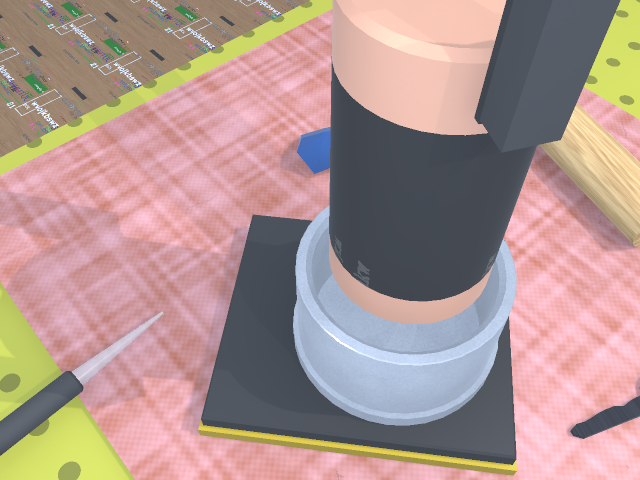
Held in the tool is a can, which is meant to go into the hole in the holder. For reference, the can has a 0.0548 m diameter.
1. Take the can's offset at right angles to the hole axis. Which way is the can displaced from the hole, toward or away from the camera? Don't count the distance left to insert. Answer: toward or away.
away
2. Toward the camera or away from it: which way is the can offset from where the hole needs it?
Away
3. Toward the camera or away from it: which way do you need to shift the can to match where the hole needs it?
Toward
